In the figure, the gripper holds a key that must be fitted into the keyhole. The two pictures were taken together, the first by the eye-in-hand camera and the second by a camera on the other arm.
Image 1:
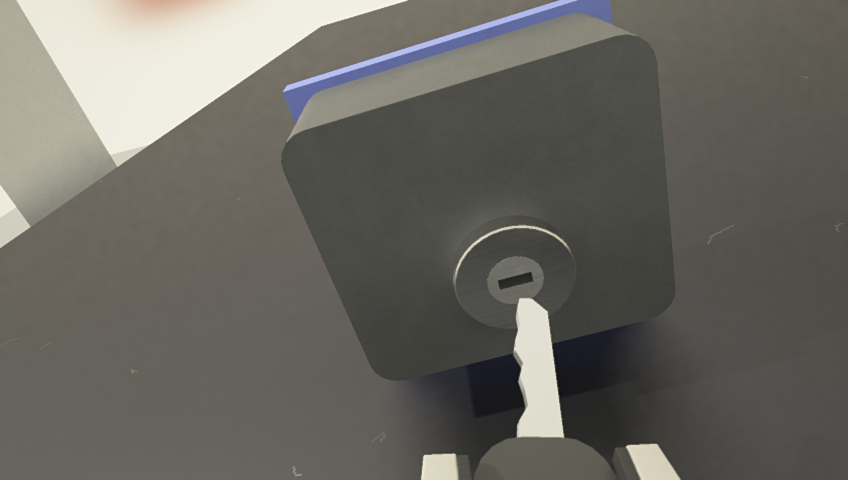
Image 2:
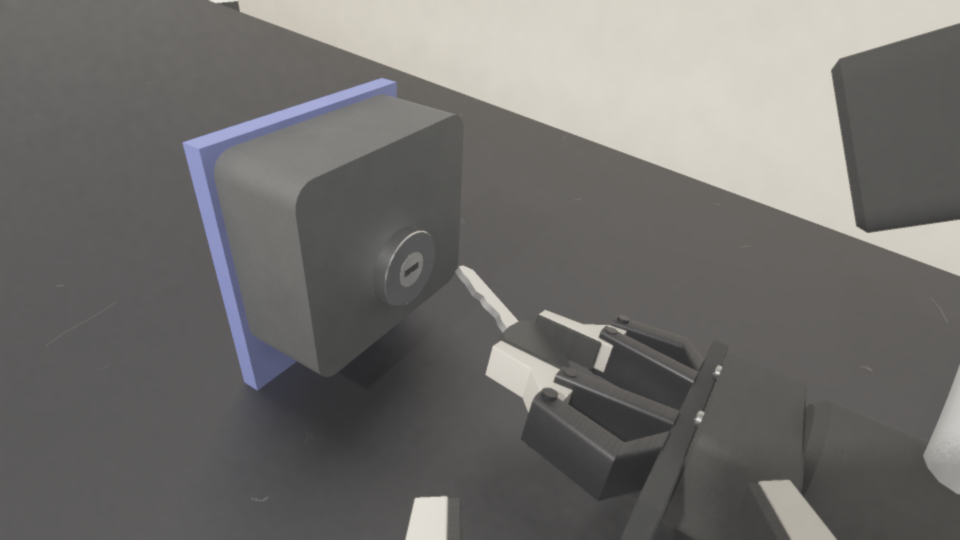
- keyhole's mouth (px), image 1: (515, 280)
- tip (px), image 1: (524, 301)
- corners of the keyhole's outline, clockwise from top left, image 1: (497, 280), (531, 271), (533, 281), (500, 290)
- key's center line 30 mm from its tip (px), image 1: (540, 449)
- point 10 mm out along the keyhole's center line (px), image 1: (523, 303)
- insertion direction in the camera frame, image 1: [-0.04, -0.49, 0.87]
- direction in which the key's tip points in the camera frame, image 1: [0.01, -0.82, 0.57]
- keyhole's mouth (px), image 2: (411, 269)
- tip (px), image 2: (459, 268)
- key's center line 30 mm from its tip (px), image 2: (513, 330)
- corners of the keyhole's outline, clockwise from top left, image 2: (404, 271), (418, 261), (418, 267), (404, 277)
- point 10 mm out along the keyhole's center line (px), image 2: (432, 278)
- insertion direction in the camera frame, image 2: [-0.84, -0.35, 0.41]
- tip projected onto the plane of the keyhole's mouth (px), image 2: (410, 248)
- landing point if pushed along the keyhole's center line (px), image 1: (506, 249)

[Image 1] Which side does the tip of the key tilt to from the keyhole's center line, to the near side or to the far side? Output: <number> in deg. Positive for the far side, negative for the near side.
-24

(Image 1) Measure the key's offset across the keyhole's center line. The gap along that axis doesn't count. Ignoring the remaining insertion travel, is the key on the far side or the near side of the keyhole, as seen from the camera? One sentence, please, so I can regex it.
It is on the near side.

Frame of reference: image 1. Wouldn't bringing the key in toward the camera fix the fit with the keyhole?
No

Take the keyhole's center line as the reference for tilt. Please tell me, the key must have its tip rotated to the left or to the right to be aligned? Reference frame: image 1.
To the left.

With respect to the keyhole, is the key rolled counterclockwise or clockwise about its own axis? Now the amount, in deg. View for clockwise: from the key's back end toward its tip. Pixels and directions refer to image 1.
clockwise, 15 degrees

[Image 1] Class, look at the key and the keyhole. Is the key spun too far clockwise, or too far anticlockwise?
clockwise
